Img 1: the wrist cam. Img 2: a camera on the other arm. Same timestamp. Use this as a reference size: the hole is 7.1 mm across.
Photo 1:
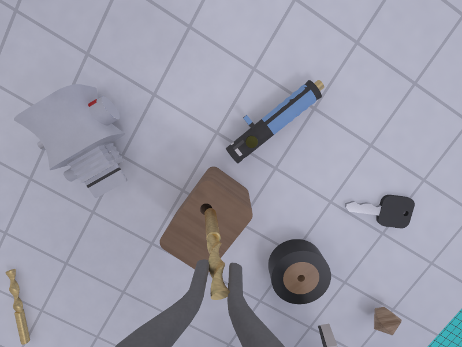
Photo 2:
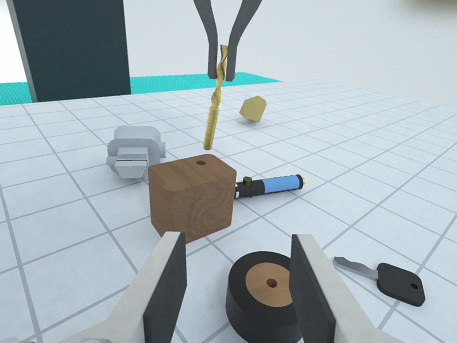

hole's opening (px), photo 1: (206, 209)
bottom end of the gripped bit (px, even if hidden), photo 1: (210, 213)
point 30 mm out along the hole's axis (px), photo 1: (199, 231)
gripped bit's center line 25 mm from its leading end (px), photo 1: (213, 234)
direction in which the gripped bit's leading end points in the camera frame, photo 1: [-0.15, -0.24, 0.96]
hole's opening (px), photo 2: (200, 162)
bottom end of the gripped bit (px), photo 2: (207, 148)
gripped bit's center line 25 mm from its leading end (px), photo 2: (213, 113)
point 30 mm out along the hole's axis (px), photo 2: (202, 120)
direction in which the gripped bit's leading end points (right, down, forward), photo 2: [-0.20, 0.83, 0.52]
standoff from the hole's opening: 1.06 cm
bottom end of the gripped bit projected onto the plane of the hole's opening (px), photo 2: (206, 162)
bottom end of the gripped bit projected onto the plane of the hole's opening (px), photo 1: (211, 206)

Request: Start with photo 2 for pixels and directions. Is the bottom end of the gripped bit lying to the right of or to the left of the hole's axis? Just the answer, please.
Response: right

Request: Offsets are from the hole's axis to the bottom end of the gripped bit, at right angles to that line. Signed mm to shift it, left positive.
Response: 3.7 mm

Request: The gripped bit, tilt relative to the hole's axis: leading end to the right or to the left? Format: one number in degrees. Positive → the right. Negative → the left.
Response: -7

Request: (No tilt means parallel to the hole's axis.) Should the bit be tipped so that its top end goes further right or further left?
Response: left

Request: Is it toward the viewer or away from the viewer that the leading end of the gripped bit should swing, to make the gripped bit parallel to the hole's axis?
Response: toward

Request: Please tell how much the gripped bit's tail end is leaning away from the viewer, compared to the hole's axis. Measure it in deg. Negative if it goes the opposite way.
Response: -4

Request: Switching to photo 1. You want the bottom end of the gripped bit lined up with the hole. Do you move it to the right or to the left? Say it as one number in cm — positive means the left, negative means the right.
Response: 0.27

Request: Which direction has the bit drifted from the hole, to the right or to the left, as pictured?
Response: It has drifted to the right.
